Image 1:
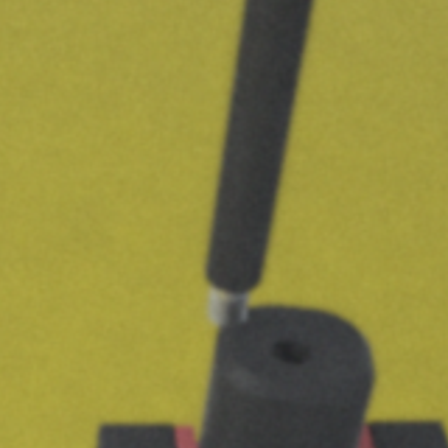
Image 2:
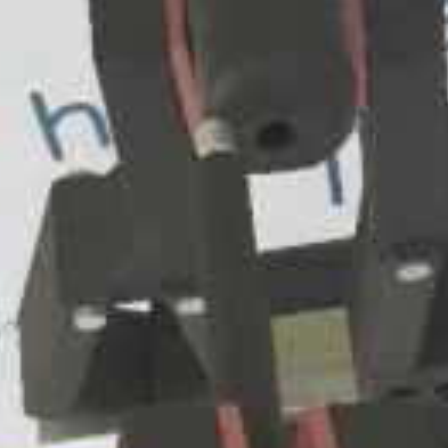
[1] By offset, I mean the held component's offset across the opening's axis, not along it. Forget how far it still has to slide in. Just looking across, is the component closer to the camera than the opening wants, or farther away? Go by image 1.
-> farther away
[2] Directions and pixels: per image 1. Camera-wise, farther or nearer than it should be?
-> Farther
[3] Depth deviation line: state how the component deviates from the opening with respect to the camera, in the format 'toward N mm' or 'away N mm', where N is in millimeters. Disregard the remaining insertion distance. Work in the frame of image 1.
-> away 2.6 mm
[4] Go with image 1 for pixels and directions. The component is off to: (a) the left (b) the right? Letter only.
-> a
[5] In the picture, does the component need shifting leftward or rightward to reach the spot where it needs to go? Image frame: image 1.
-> It needs shifting rightward.
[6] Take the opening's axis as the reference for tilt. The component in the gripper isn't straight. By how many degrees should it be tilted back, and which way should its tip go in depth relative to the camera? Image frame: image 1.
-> 6°, tip toward the camera
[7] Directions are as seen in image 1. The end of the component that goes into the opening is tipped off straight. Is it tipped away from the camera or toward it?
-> away
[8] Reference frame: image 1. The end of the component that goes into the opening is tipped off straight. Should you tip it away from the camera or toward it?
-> toward
